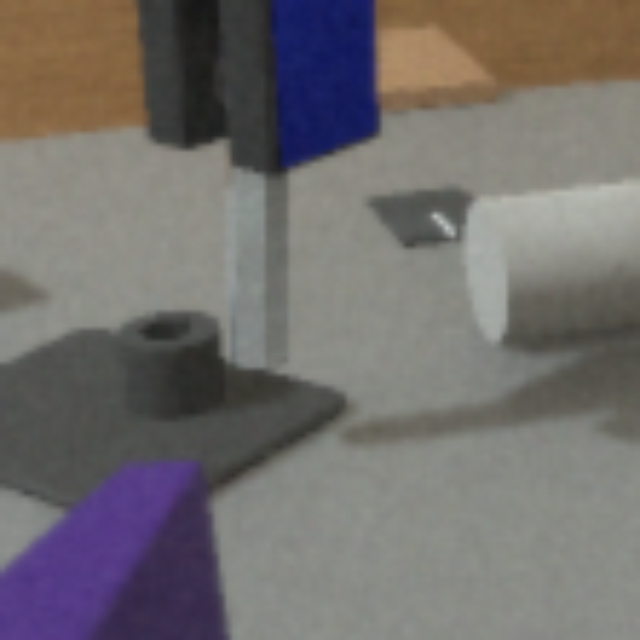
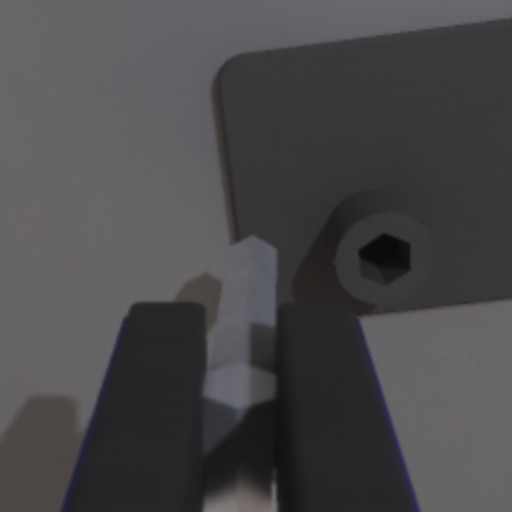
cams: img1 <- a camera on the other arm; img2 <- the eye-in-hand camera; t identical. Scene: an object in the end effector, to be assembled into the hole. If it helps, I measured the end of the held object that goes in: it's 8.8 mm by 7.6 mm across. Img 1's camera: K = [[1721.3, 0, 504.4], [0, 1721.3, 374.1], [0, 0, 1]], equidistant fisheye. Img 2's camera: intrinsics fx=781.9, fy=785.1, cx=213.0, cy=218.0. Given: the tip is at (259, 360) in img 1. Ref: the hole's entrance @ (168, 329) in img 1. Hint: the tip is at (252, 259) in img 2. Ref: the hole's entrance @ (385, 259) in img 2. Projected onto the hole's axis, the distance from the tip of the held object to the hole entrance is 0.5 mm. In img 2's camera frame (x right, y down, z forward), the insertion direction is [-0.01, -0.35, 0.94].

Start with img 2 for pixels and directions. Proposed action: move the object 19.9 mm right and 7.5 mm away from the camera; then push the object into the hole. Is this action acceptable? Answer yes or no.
No. Swing the object's back end 5 deg right, pivoting on its tip. Twist it 7 deg counterclockwise, as seen from its back end. Then make that move, and slide it straight in.
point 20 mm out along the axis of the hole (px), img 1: (155, 204)
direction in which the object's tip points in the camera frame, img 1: [-0.05, 0.90, 0.44]
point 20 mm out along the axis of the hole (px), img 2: (416, 319)
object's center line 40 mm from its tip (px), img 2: (240, 406)
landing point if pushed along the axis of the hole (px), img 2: (252, 258)
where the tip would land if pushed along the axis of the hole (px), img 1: (259, 363)
